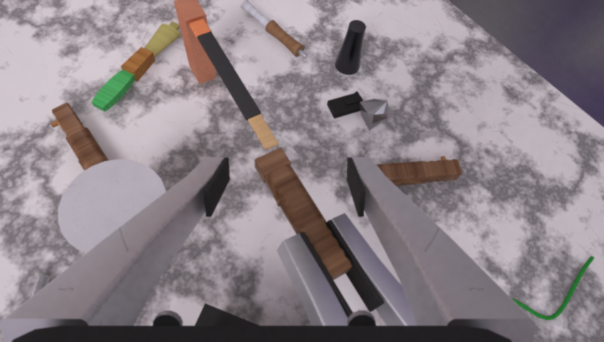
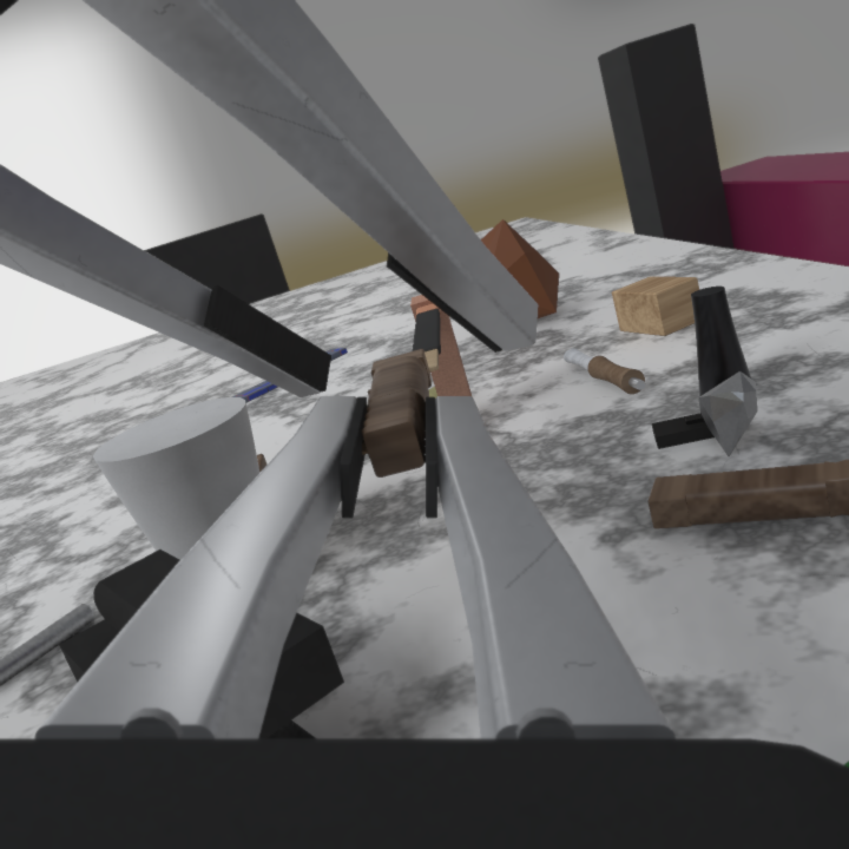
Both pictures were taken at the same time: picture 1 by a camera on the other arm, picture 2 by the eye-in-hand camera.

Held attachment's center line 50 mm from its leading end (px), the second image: (396,424)
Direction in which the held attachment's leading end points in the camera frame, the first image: [-0.51, -0.79, 0.35]
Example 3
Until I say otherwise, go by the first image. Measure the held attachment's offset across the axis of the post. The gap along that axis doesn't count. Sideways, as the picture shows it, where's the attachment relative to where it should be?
Too far left
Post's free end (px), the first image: (272,147)
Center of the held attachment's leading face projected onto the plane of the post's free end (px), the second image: (402,364)
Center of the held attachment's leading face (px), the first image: (267,157)
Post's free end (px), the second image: (425,370)
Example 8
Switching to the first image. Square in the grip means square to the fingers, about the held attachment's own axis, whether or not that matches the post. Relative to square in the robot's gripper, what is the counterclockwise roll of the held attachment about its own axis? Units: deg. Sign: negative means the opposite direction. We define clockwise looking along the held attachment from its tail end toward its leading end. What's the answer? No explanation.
15
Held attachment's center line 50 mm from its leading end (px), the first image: (320,242)
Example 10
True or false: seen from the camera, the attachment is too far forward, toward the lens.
True
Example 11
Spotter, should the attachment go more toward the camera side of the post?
No
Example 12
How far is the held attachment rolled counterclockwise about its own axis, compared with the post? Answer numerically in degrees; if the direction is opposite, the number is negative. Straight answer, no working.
-1
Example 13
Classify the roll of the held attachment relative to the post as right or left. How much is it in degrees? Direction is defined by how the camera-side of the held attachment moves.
Right, 1°
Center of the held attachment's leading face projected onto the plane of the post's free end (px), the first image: (262,147)
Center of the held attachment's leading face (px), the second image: (402,369)
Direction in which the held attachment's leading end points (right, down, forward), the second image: [0.00, -0.31, 0.95]
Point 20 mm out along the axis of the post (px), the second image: (424,390)
